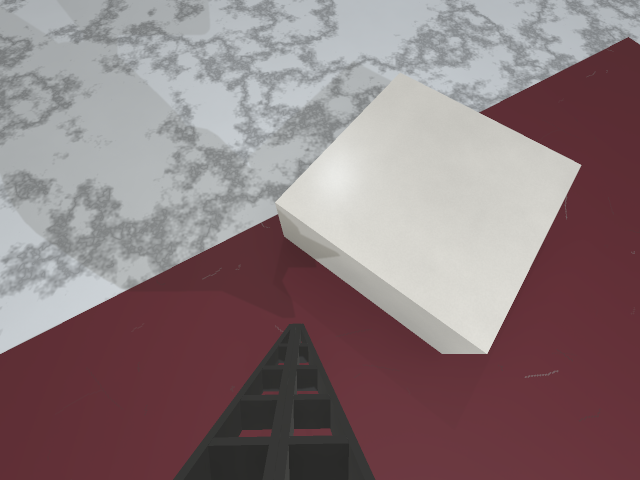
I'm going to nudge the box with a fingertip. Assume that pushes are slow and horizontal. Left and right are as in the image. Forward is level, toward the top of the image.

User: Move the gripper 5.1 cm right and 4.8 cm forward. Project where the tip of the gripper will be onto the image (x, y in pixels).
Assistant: (385, 244)

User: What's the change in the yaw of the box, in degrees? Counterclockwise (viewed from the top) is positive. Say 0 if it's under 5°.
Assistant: 0

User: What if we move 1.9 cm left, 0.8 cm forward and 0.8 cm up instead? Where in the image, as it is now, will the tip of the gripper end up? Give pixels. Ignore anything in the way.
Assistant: (258, 311)

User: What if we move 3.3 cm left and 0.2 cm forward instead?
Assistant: (233, 326)

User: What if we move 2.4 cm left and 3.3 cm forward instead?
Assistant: (255, 268)
